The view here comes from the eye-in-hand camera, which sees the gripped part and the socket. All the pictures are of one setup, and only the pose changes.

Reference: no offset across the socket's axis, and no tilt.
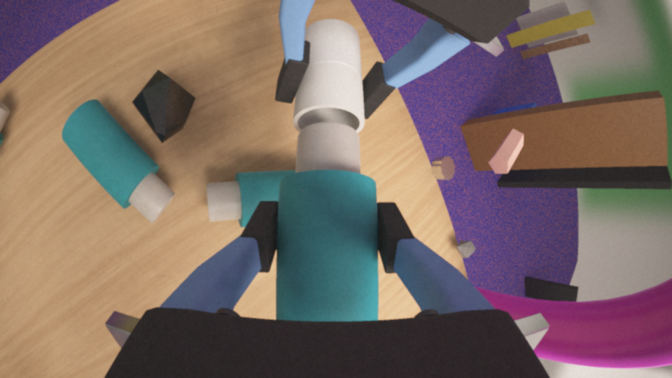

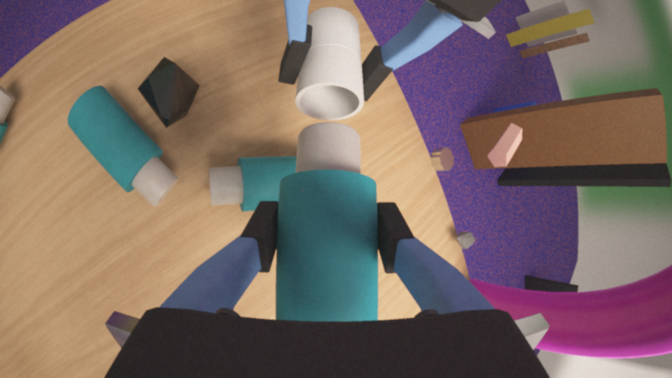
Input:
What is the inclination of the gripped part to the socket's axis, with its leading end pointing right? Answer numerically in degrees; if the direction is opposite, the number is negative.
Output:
0

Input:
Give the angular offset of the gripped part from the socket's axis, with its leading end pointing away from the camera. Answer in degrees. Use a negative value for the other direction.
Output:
0

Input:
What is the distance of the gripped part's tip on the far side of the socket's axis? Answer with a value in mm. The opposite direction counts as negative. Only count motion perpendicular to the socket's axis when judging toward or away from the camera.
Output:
0
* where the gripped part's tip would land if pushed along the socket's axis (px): [329, 103]

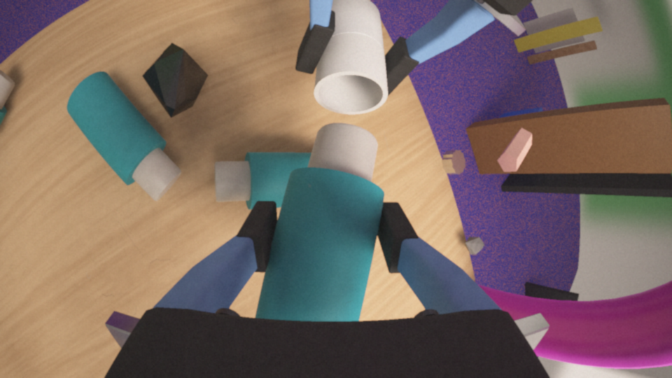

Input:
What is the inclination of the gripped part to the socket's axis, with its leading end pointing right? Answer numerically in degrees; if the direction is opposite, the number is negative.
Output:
+10

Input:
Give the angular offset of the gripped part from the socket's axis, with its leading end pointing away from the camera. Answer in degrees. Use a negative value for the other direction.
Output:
+1

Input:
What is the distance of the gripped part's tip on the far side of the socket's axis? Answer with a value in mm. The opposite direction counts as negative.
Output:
+10
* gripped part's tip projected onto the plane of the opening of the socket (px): [348, 107]

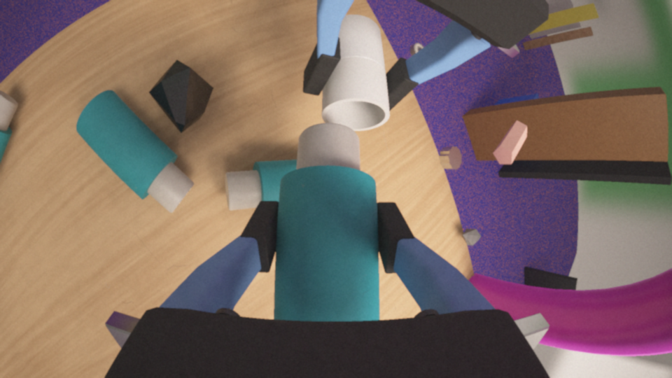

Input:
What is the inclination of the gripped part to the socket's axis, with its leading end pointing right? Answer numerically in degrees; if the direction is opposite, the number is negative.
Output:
0

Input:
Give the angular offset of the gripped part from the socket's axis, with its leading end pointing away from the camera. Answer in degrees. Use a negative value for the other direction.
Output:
+7

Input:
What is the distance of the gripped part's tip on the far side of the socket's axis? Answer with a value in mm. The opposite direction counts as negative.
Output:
-1
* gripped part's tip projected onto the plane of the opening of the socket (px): [329, 115]

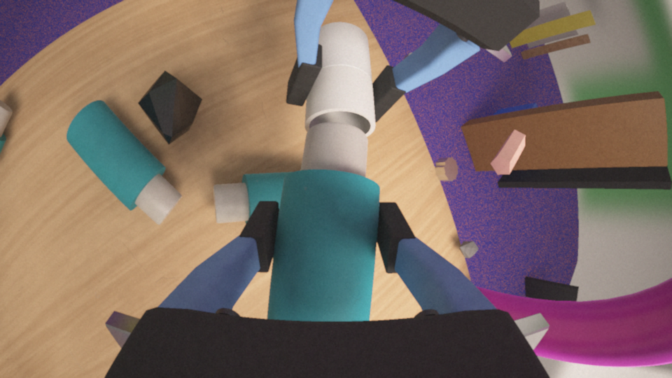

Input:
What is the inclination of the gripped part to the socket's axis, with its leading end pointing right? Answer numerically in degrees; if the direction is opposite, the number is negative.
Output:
+5

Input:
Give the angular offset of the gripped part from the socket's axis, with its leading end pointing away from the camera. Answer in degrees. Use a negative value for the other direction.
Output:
0

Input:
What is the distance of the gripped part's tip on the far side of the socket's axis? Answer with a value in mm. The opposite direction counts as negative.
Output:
-2
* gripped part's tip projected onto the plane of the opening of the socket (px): [337, 125]

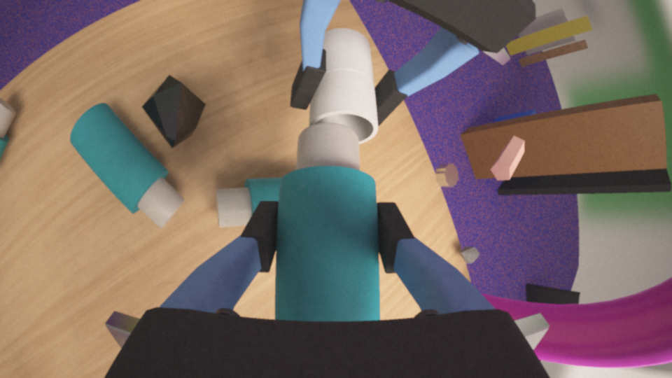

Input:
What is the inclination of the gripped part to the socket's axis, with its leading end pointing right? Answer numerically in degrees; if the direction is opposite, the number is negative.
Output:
0

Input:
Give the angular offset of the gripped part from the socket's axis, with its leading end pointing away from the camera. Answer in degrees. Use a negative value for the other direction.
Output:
+2

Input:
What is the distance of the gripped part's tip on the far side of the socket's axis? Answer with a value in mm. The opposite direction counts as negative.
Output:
-1
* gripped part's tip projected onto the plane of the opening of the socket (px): [328, 129]

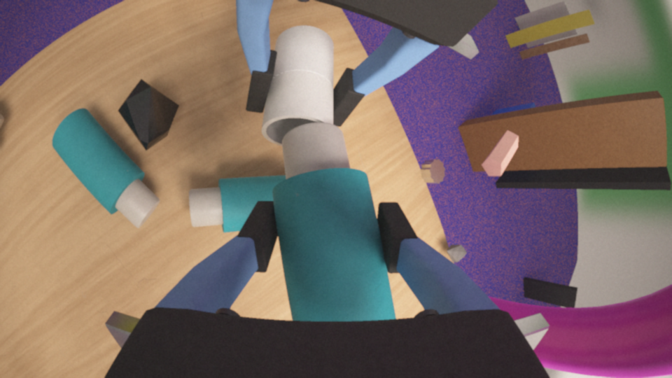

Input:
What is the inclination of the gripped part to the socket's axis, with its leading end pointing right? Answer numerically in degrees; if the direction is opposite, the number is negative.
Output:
-10

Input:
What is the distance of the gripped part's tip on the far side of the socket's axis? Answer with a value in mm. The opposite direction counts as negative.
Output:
-2
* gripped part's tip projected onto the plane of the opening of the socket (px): [312, 132]

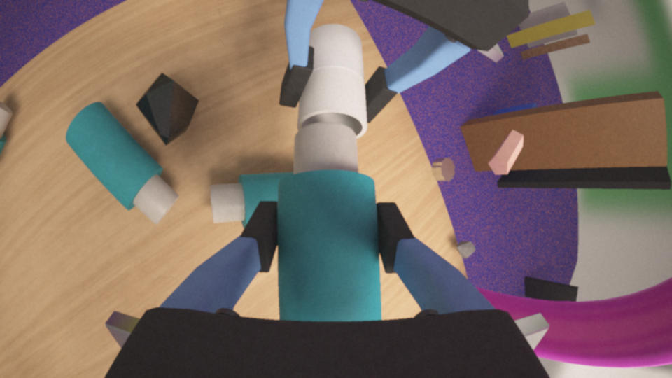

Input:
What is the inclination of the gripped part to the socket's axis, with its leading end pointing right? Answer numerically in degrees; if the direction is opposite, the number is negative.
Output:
-2

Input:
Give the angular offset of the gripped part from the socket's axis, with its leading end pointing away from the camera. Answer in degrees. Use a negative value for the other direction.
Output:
0

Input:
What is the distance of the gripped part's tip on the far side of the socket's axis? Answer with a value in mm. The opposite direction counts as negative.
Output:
-3
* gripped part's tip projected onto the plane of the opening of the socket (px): [325, 125]
